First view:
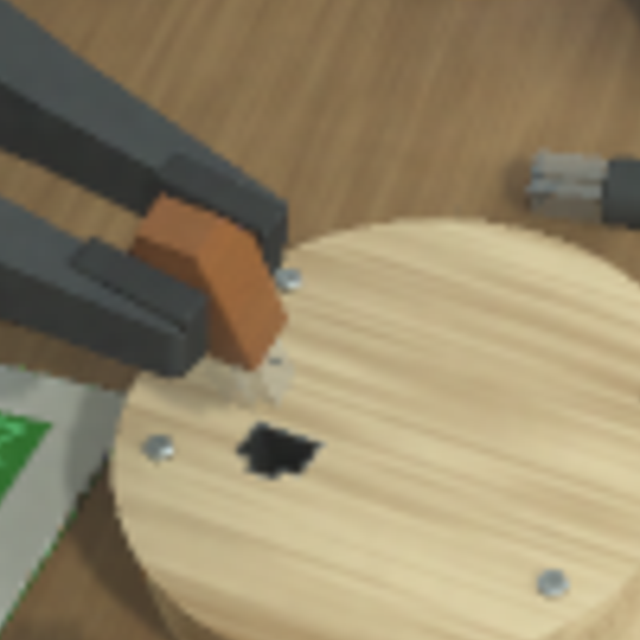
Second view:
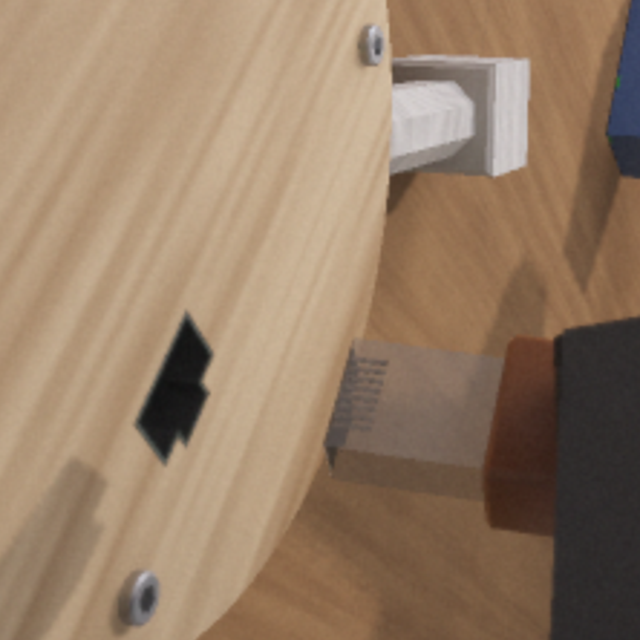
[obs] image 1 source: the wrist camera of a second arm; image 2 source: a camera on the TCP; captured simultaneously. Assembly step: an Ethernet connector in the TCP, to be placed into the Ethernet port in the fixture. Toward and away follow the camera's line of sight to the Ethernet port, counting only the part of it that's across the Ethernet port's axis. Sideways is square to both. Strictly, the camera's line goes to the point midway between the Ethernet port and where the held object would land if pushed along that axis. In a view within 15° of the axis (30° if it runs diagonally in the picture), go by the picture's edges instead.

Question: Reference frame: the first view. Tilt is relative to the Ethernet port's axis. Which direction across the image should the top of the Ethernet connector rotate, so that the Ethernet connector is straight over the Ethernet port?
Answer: Right
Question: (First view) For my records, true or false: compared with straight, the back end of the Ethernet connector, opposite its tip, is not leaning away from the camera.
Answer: True
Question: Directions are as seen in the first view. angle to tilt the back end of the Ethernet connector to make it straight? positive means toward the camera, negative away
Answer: -10°
